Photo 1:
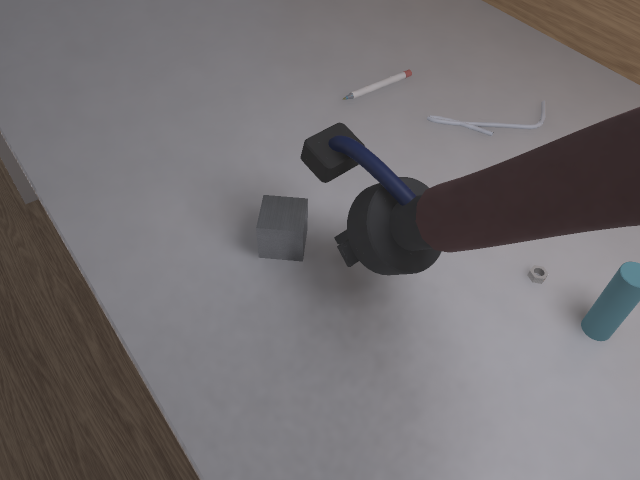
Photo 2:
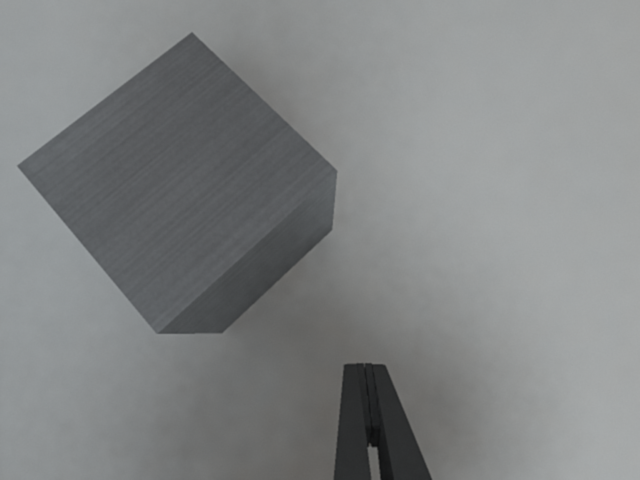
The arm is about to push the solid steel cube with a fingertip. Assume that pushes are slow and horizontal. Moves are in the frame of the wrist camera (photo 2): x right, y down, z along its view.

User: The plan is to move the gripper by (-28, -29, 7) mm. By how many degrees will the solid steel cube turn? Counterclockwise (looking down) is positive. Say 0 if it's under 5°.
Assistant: 0

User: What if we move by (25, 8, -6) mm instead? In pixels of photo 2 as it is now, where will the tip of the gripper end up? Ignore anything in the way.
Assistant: (474, 416)

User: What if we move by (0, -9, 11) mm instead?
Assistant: (359, 328)

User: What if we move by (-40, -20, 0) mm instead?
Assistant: (205, 293)

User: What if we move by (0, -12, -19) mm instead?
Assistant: (373, 345)
